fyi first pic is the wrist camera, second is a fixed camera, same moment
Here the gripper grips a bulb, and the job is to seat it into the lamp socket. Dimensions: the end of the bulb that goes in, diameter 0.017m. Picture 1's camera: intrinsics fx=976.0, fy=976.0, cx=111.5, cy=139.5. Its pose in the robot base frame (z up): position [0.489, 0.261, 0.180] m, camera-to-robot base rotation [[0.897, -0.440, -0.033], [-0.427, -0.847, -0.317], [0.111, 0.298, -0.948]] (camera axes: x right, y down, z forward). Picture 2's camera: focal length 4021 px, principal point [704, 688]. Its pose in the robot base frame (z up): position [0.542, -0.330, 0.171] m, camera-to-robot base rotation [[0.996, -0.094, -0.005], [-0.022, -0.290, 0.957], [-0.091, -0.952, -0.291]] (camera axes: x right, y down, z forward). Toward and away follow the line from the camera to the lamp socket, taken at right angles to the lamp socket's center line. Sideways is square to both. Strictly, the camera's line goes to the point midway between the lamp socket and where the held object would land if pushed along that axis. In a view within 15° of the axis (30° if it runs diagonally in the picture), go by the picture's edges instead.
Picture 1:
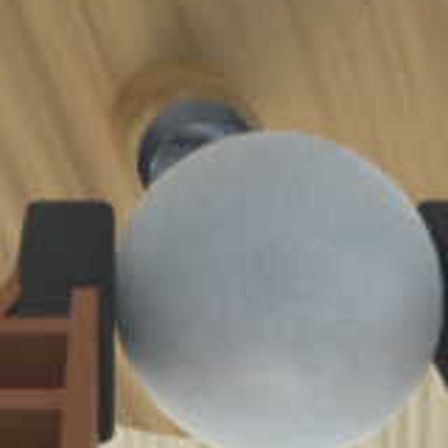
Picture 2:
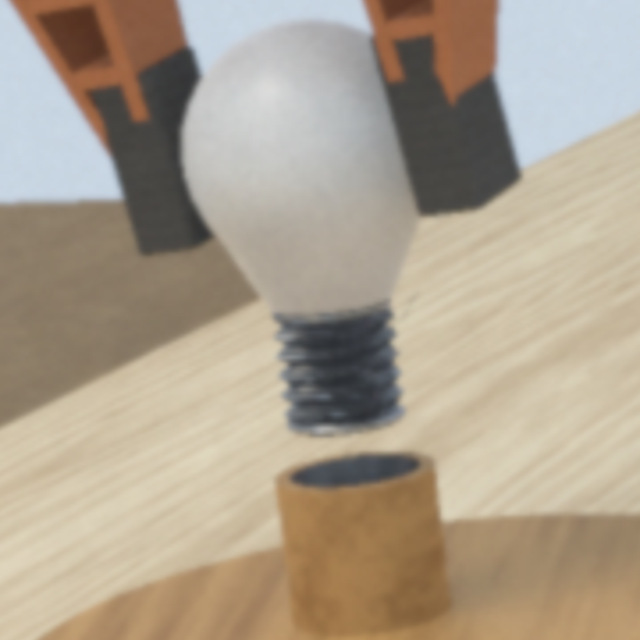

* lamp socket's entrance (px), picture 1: [196, 158]
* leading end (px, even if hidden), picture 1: [204, 175]
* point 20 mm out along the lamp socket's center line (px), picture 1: [226, 207]
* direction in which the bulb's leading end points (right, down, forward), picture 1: [-0.11, -0.30, 0.95]
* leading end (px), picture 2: [346, 423]
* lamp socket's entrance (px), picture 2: [355, 471]
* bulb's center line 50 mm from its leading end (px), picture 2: [301, 57]
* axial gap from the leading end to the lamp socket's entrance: 0.68 cm
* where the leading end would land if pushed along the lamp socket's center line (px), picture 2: [352, 471]
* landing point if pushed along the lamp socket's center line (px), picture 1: [195, 160]
